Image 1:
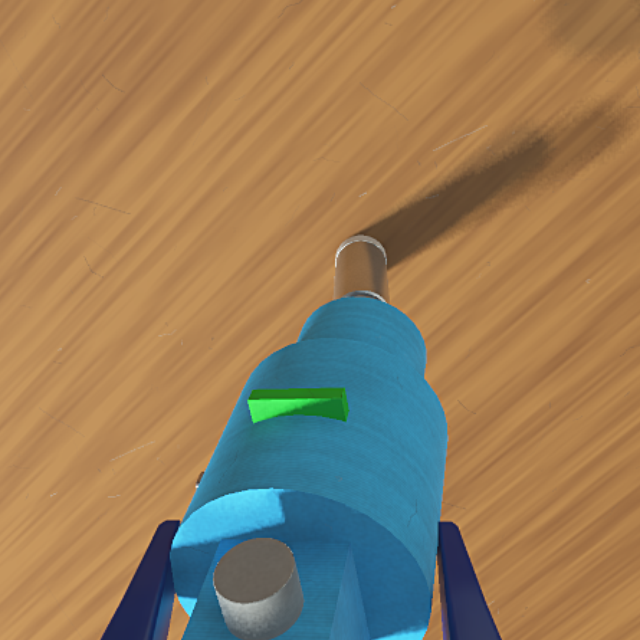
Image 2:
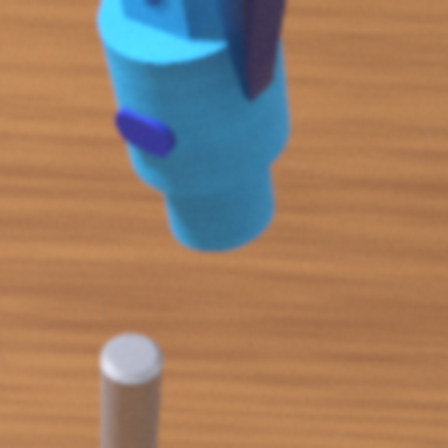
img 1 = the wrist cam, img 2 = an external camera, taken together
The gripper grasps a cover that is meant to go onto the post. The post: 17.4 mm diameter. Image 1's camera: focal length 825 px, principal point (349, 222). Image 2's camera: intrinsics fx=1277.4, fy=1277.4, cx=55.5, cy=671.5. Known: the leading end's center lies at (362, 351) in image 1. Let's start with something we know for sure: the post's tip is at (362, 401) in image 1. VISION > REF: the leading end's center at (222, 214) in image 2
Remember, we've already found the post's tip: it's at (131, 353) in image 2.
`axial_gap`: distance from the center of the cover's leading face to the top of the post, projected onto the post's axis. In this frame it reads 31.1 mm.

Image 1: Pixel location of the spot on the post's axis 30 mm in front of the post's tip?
(362, 470)
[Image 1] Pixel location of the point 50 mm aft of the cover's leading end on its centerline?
(312, 534)
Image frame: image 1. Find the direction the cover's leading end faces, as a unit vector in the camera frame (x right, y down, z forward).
[0.17, -0.43, 0.88]
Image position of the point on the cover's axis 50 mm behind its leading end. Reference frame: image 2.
(193, 44)
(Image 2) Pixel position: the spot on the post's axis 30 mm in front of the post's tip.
(134, 275)
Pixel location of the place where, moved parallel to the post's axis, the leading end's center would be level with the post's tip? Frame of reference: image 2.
(212, 298)
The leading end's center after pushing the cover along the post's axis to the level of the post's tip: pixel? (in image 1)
(361, 294)
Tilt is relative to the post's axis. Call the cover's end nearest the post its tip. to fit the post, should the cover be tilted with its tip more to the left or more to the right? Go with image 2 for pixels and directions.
left
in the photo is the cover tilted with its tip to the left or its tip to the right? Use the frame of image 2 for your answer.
right
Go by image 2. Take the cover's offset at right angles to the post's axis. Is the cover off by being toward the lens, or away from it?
Away from the lens, 21.2 mm.
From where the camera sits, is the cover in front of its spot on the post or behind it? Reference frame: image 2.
behind
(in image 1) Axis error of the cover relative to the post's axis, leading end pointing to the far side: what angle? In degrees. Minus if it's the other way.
-8
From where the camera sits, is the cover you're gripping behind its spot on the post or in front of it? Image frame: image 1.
In front
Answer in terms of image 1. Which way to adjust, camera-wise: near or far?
Far.
